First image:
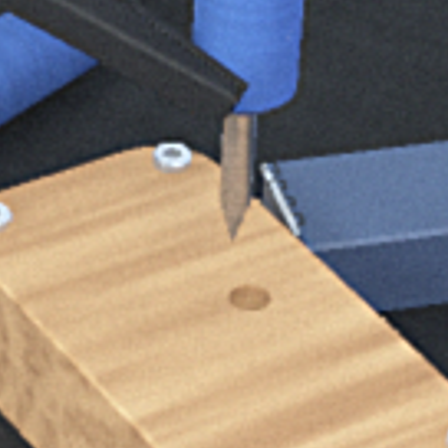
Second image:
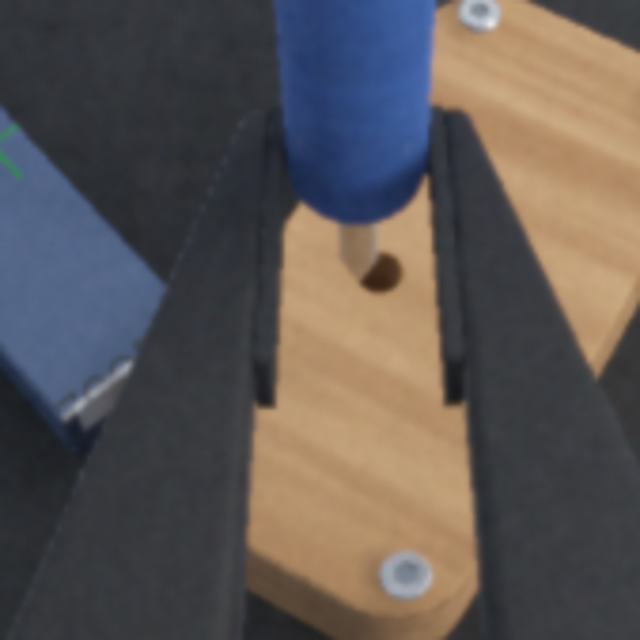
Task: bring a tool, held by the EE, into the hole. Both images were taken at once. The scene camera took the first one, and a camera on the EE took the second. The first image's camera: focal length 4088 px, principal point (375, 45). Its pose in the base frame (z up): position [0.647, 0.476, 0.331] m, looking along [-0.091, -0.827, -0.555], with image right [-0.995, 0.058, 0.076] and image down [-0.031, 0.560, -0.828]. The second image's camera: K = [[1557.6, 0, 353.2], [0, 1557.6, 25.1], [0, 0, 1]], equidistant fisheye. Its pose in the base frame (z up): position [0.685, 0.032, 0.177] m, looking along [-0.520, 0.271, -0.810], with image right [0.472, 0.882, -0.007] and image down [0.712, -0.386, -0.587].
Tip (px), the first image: (232, 238)
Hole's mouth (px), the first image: (249, 298)
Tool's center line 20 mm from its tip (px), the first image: (241, 107)
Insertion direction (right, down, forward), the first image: [-0.08, 0.83, 0.56]
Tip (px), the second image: (358, 278)
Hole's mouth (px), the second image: (379, 272)
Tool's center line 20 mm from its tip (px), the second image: (357, 186)
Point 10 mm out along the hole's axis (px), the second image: (379, 230)
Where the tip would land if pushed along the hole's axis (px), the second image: (358, 304)
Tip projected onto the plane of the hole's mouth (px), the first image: (229, 278)
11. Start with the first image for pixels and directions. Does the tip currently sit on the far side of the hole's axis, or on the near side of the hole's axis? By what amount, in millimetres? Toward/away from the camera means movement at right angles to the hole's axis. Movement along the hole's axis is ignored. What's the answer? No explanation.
3.7 mm to the far side
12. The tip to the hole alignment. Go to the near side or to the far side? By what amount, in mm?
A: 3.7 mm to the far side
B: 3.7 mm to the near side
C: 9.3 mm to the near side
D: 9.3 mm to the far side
B
